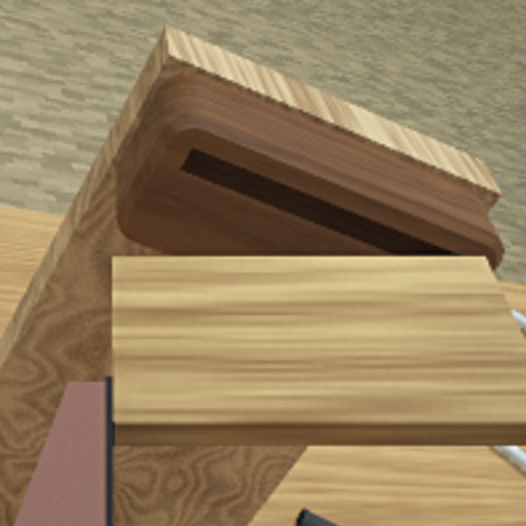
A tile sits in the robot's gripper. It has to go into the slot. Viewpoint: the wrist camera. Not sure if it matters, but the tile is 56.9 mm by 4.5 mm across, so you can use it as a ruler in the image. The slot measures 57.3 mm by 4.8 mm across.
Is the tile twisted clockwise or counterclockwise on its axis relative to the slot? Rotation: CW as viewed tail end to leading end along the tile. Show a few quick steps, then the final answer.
Across its leading end, its midline runs from (112, 267) to (481, 267)
Matched to the slot, that would run from (129, 202) to (452, 326)
So it's rolled about 25° counterclockwise
Answer: Counterclockwise

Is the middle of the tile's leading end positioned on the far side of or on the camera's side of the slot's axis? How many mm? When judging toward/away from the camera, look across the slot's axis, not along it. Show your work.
Leading end at (297, 267), slot at (332, 217)
Gap along the axis ≈ 23.3 mm
Pushed straight in, it lands at (277, 186)
Its miss has a component of 43.9 px towards the camera
Scale that way ≈ 4.76 px/mm
Offset = 43.9 / 4.76 = 9.2 mm
Answer: 9.2 mm to the camera's side

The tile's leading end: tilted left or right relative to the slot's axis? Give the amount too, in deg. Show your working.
Leading end at (297, 267)
30 mm back along its center line: (330, 404)
If it were straight, that would be at (330, 404)
The difference has a component of 0.0 px left
At about 7.7 px/mm, that's 0.0 / 7.7 = 0.0 mm
Its tail end leans asin(0.0 / 30) = 0° that way
Answer: 0 degrees

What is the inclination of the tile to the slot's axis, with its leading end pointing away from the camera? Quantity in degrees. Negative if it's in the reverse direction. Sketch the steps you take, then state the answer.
If it were straight, the tile would be seen about 38° from end-on
It's seen about 38° from end-on
Its tail end leans 38 - 38 = 0°
Answer: 0

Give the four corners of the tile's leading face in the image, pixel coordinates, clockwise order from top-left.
(112, 255), (484, 255), (479, 278), (112, 278)

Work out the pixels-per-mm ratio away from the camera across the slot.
4.7

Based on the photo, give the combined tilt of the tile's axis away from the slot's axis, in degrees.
0
